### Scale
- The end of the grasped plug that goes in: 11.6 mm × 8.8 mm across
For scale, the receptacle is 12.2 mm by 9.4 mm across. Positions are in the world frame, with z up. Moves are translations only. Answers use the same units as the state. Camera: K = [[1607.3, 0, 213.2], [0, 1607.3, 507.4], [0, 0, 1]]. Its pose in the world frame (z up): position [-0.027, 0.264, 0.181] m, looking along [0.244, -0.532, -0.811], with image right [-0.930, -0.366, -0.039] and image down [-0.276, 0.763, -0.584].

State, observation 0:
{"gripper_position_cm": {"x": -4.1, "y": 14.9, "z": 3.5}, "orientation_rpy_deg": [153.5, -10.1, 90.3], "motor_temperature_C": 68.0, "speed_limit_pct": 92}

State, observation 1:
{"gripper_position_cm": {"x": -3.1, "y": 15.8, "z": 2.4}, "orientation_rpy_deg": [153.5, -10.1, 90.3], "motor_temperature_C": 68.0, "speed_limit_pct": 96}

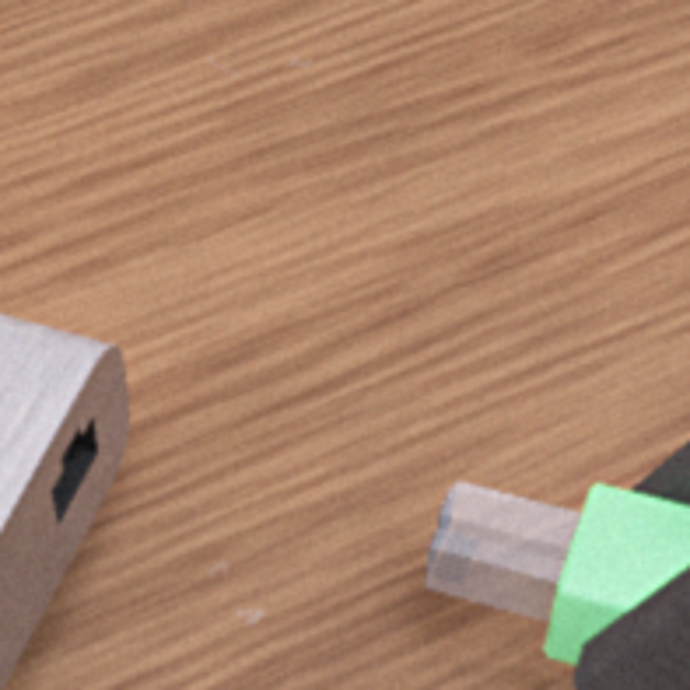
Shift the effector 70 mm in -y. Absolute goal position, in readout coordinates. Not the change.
{"x": -3.1, "y": 8.8, "z": 2.4}

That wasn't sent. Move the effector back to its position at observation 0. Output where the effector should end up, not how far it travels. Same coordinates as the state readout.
{"x": -4.1, "y": 14.9, "z": 3.5}

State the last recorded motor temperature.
68.0 C
